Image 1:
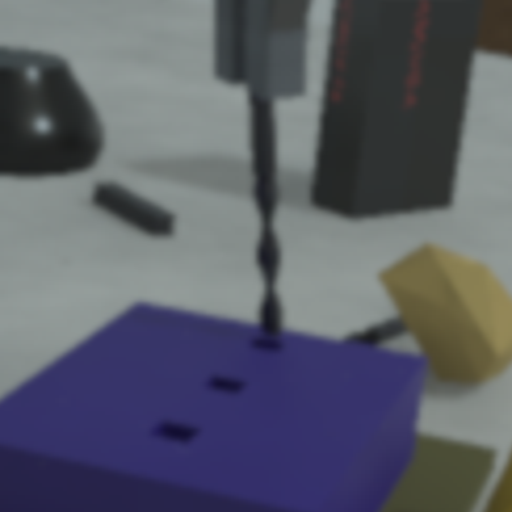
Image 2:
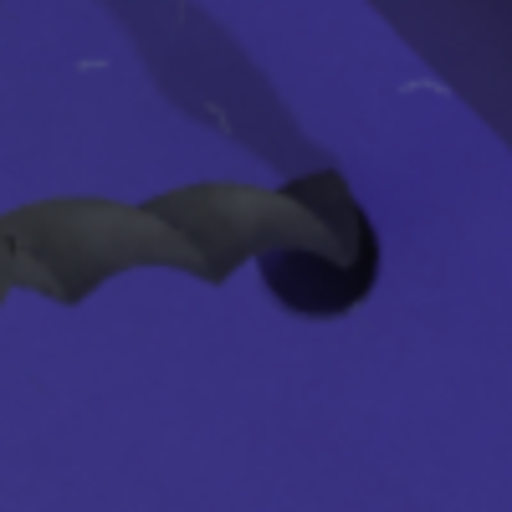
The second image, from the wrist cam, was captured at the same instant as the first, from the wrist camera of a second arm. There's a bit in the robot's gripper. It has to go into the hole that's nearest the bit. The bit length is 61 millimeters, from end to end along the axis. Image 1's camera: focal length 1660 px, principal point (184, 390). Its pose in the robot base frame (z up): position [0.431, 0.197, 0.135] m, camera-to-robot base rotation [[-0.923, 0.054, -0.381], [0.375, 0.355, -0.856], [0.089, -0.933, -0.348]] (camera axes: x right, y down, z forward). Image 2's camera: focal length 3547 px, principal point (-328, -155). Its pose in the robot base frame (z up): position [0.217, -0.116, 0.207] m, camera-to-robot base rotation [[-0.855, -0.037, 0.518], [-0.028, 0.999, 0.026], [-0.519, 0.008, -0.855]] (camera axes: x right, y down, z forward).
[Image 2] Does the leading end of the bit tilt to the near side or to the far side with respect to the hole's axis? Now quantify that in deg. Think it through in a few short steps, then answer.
If it were straight, the bit would be seen about 22° from end-on
It's seen about 29° from end-on
Its rear end leans 29 - 22 = 7° to the far side, so its leading end points to the near side
Answer: near side, 7°
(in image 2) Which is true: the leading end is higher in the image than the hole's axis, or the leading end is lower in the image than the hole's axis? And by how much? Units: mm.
higher, 1.3 mm
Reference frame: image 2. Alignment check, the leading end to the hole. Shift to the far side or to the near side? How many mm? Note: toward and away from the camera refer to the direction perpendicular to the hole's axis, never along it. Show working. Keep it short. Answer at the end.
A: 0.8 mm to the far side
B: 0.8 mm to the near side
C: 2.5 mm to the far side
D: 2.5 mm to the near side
Image 2: leading end at (338, 218), hole at (313, 251)
Image 1: leading end at (271, 333), hole at (266, 343)
Let g be the gap along the axis, d the offset away from image 2's camera, and s the offset downward in image 2
s ≈ -1.3 mm
In image 2 it looks -1.8 mm out along the axis: 0.38 g + 0.93 d + 0.01 s = -1.8
In image 1 it looks 2.2 mm out along the axis: 0.95 g - 0.23 d - 0.22 s = 2.2
Solving: g = 1.4 mm, d = -2.5 mm
Answer: C
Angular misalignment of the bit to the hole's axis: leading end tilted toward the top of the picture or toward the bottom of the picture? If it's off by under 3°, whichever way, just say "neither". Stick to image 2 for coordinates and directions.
down
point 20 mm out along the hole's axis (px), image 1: (277, 249)
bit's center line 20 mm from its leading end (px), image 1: (267, 240)
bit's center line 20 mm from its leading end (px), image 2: (133, 243)
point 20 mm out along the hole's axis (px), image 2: (163, 295)
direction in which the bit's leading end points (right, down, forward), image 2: [0.64, 0.02, 0.77]
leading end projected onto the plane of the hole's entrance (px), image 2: (348, 216)
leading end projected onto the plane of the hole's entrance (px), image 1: (270, 340)
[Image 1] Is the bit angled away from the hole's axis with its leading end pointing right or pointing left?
right
